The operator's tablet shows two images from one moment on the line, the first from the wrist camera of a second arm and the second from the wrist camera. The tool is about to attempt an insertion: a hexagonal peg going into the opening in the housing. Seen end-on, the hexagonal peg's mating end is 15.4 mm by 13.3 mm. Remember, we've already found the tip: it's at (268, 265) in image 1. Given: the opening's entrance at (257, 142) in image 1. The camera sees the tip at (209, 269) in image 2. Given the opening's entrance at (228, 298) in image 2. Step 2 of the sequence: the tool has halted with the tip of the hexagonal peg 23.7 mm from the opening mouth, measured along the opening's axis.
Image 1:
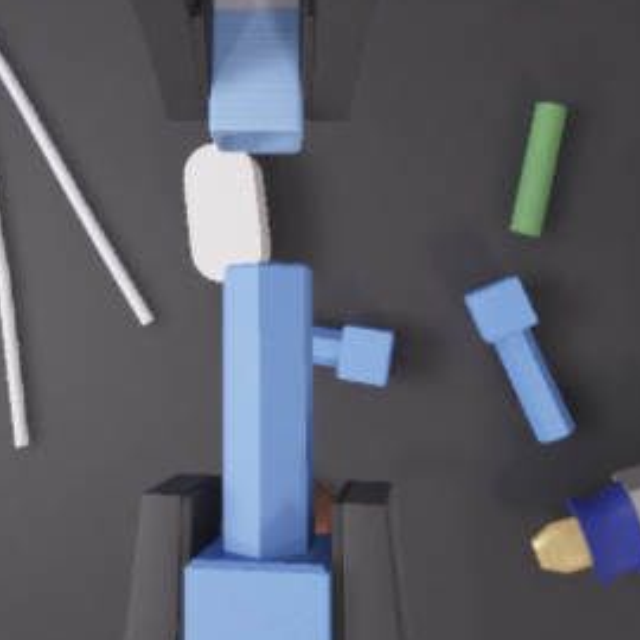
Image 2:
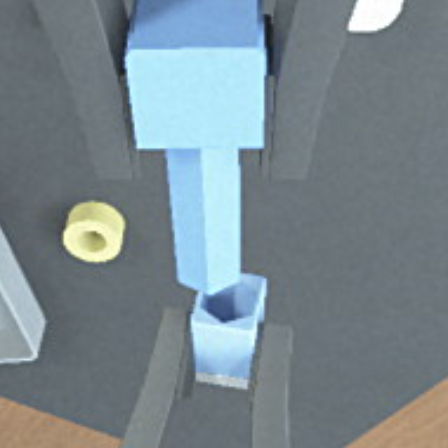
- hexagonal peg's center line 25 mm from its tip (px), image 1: (269, 417)
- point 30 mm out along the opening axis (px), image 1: (257, 305)
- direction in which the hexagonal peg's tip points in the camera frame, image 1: [-0.01, -0.99, 0.14]
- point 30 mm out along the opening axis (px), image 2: (228, 217)
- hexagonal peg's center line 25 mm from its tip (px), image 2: (205, 190)
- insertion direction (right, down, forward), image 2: [0.00, 0.64, 0.77]
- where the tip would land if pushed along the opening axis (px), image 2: (211, 331)
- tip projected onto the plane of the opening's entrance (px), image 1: (269, 127)
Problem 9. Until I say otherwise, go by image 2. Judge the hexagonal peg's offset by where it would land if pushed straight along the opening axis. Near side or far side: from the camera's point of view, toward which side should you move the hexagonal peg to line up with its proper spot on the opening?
Far side
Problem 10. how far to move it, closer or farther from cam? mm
farther, 10.1 mm
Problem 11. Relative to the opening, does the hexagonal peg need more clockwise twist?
Yes.
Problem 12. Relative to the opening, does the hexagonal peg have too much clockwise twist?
No.
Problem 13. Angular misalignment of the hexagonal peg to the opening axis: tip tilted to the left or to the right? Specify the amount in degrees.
right, 1°
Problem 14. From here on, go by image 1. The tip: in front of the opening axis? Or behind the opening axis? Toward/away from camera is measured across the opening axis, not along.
in front
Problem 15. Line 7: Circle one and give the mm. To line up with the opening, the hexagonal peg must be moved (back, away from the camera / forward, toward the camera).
Back, away from the camera, 10.9 mm
